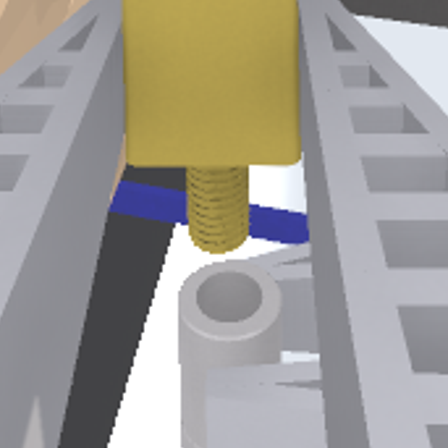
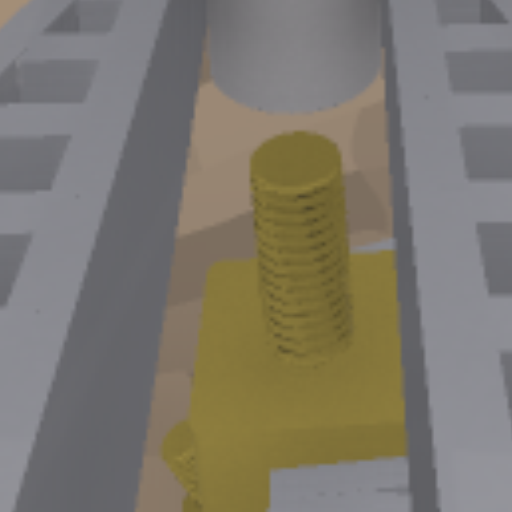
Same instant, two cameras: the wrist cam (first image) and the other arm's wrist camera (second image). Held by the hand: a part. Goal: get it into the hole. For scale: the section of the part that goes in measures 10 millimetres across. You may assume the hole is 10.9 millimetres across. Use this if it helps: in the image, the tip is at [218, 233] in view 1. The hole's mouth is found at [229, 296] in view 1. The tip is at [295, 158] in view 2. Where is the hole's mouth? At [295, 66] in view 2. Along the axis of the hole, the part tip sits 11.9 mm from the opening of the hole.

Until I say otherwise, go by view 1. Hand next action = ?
Tilt the part's rear end 2° away from the camera, pivoting on its tip. Move the part 1.6 mm right and 0.5 mm toward the camera. Then push it straight in.

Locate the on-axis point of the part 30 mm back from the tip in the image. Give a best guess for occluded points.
[215, 69]

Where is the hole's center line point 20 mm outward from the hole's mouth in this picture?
[228, 191]

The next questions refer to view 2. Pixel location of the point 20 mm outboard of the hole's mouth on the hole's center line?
[301, 234]

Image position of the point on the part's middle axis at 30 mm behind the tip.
[314, 389]

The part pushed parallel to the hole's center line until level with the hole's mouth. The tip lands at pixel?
[291, 57]

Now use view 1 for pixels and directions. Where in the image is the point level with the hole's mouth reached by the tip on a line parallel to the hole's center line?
[219, 293]

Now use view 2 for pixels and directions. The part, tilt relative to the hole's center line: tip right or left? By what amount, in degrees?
Left, 2°

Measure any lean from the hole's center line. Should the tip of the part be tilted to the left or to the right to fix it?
The tip should be tilted to the right.
